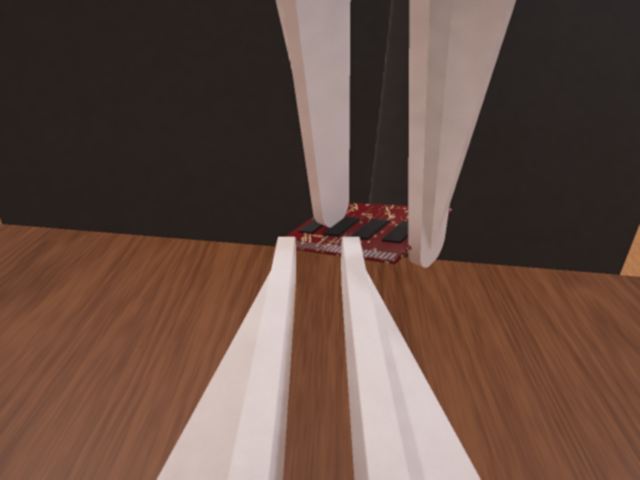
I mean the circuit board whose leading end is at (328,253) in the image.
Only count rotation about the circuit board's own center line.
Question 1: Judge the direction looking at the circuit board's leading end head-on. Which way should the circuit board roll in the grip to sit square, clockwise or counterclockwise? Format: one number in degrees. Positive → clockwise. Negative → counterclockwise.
17
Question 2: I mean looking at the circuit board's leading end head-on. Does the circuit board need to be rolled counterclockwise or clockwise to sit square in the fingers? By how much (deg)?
Clockwise, 17 deg
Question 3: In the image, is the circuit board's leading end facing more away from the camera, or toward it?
Toward
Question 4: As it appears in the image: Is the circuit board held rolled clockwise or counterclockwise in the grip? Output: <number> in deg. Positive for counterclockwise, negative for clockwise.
17
